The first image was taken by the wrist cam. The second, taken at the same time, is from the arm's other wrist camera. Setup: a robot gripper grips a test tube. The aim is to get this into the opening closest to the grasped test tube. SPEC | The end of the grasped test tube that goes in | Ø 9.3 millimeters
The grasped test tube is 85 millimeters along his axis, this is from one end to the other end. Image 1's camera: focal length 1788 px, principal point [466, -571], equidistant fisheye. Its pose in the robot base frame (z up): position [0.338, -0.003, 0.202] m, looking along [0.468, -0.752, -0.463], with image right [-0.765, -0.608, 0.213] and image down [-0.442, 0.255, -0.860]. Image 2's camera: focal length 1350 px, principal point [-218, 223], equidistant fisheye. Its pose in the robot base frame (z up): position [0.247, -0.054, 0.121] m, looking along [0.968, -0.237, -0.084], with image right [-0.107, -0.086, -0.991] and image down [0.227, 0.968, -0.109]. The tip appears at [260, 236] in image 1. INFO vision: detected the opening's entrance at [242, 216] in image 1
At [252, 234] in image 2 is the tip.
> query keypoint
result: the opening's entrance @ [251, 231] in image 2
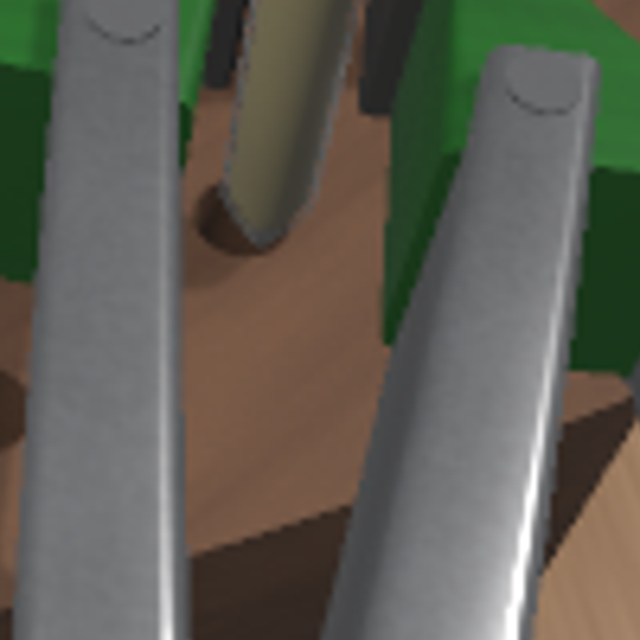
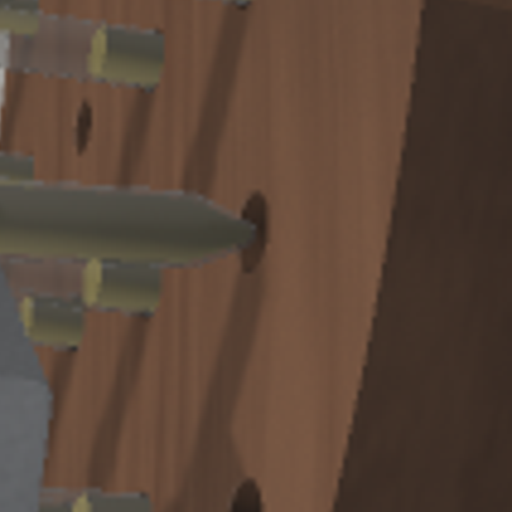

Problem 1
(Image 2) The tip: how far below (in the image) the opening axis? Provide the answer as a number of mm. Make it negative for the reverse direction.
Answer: 0.4
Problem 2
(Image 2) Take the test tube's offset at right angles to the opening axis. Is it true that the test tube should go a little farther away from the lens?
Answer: Yes
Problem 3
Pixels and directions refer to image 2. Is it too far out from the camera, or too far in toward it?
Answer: Too far in toward the camera, 3.8 mm.
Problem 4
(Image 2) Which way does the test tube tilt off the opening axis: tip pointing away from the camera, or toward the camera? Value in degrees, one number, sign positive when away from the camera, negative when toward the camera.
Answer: 1
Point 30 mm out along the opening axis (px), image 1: [284, 30]
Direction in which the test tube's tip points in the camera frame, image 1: [-0.18, 0.84, 0.51]
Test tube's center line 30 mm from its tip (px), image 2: [23, 220]
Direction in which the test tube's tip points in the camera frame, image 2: [0.99, 0.06, 0.10]
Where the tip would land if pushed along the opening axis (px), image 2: [263, 235]
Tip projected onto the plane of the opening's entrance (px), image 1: [258, 244]
